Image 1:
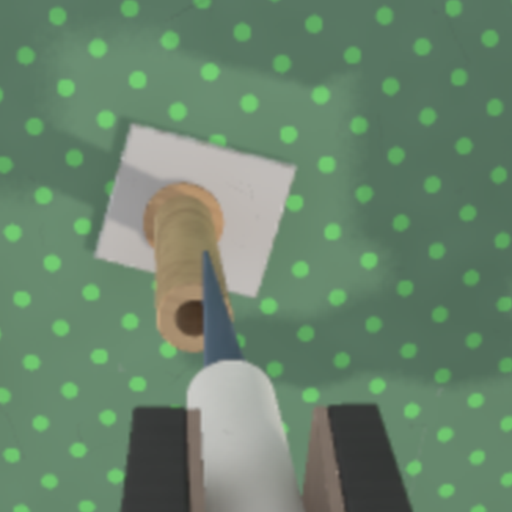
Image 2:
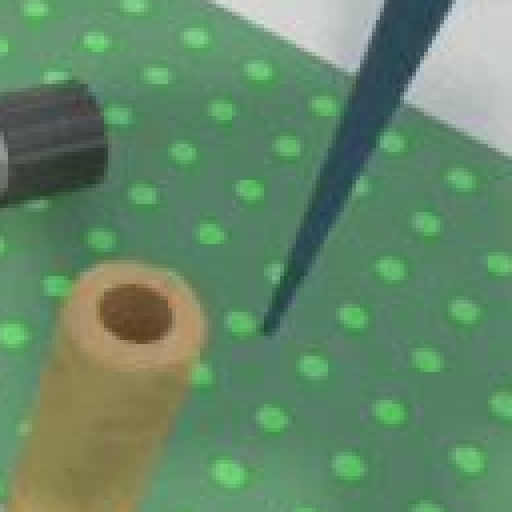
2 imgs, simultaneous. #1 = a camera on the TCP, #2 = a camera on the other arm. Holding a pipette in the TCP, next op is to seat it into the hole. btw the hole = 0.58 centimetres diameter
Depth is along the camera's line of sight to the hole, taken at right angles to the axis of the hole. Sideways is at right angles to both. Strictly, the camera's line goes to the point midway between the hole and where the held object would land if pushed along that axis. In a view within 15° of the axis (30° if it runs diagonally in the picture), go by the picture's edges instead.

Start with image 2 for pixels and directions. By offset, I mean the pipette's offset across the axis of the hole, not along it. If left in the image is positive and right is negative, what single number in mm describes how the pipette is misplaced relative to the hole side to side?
-9.5 mm

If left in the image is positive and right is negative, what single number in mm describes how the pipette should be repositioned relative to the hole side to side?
+9.5 mm

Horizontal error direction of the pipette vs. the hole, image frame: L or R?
R
